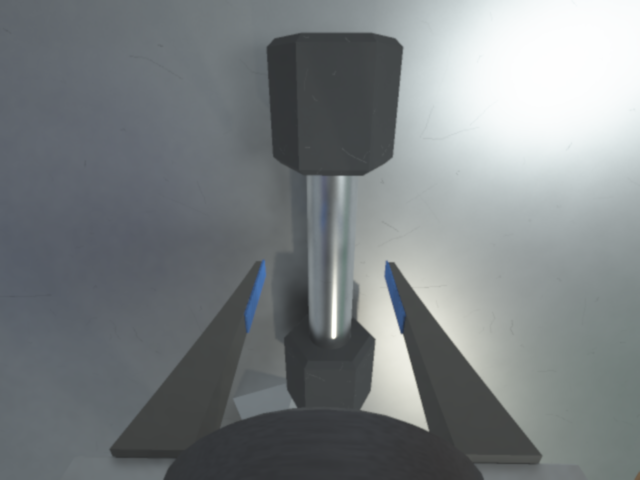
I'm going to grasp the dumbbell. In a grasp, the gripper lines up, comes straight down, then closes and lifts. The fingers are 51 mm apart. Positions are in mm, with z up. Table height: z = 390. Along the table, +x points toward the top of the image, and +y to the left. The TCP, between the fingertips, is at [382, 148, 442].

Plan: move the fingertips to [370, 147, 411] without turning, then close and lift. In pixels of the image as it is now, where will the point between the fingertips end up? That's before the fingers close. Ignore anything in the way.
[327, 257]

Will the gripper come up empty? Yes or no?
No

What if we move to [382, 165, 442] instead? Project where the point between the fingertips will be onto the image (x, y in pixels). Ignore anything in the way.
[286, 267]

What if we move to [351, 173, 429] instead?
[274, 307]

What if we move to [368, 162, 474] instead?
[286, 346]

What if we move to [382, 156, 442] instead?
[305, 267]
